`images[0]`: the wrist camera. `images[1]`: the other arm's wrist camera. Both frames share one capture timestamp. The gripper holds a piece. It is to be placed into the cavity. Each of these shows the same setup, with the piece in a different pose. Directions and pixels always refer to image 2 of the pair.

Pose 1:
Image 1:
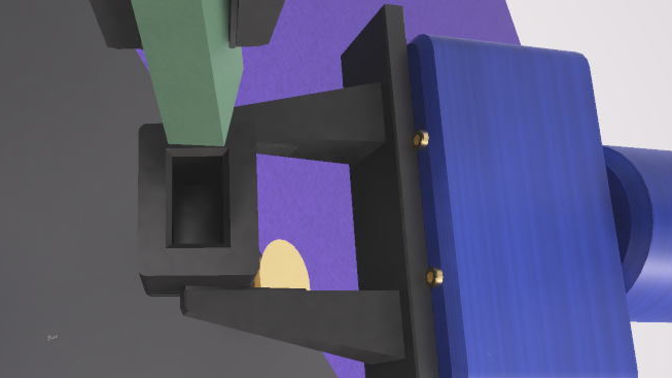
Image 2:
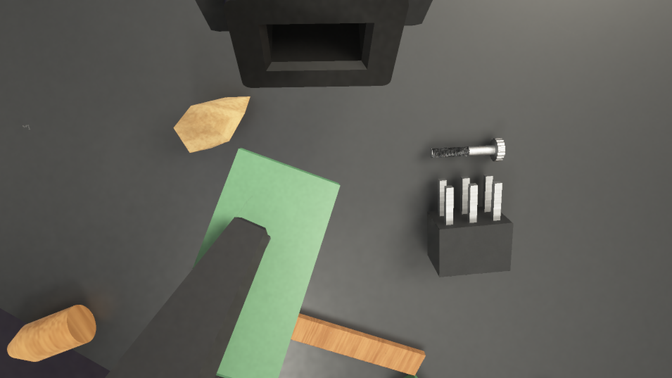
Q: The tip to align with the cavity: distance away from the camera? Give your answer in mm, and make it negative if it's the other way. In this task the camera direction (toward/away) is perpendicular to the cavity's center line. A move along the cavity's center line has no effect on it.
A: 1.3
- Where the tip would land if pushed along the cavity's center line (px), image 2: (288,44)

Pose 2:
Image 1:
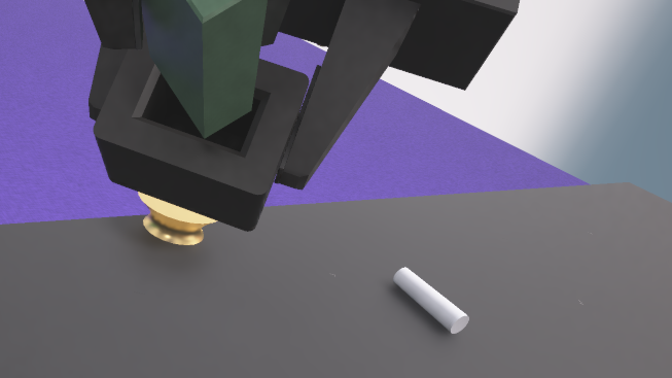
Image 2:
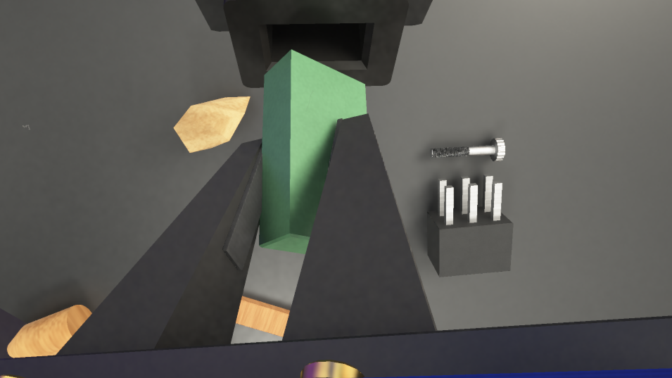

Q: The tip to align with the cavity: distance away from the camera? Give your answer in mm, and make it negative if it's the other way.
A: 0.0
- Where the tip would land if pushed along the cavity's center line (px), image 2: (315,48)

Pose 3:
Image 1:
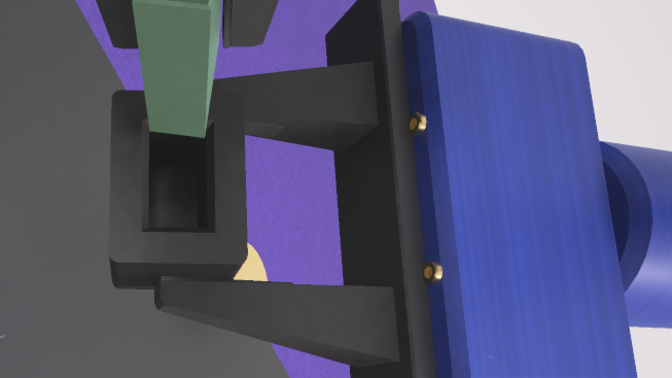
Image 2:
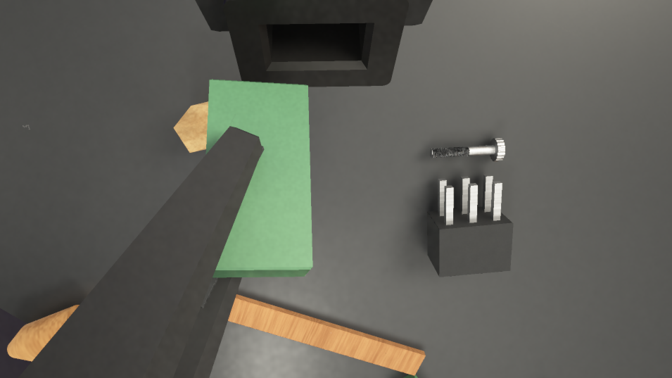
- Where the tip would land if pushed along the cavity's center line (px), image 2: (260,48)

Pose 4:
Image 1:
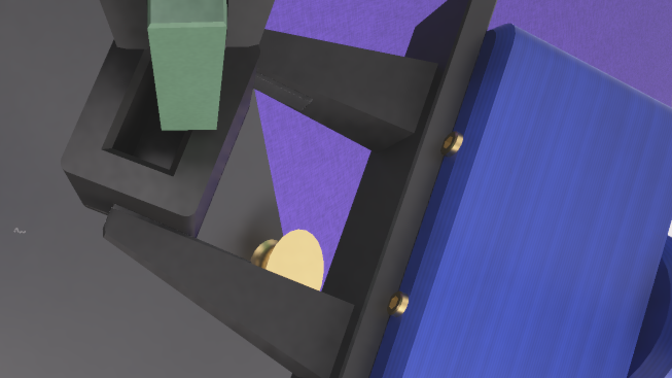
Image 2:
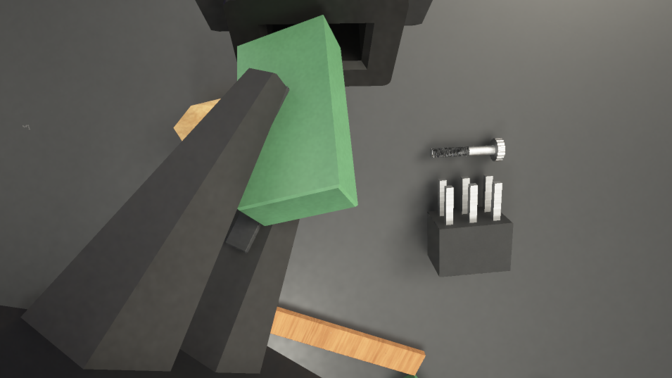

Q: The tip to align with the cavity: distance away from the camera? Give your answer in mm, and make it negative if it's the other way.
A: 3.1
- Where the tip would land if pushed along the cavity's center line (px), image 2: (289,38)

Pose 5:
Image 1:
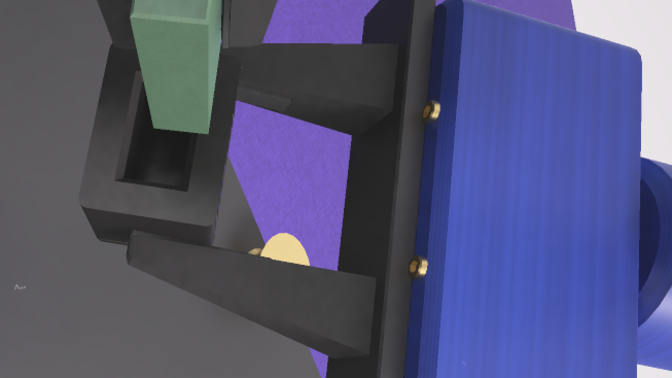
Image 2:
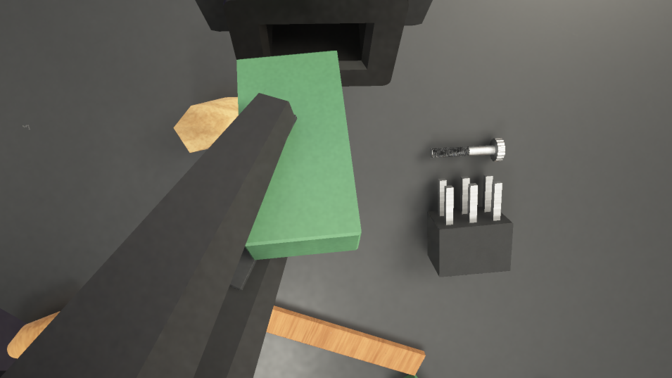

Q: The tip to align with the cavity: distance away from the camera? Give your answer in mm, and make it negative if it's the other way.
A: 4.2
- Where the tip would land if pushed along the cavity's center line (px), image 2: (289,34)

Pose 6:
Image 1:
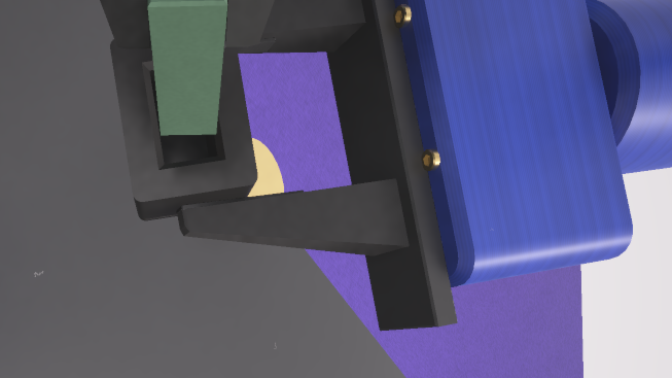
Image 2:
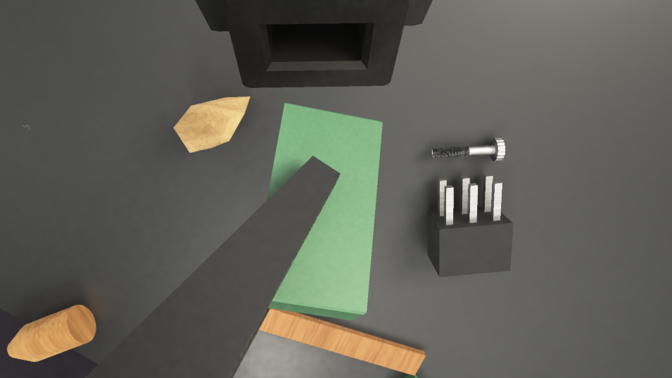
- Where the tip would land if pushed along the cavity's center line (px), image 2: (327,48)
